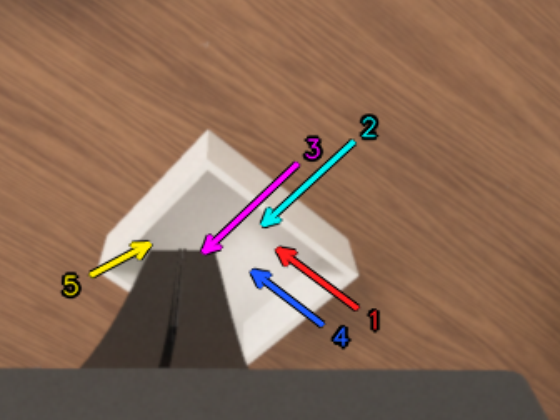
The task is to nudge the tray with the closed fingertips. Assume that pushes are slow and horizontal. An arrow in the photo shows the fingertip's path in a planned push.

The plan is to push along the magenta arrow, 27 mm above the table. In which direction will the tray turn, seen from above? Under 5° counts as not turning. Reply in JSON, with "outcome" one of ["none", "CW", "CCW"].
{"outcome": "CCW"}
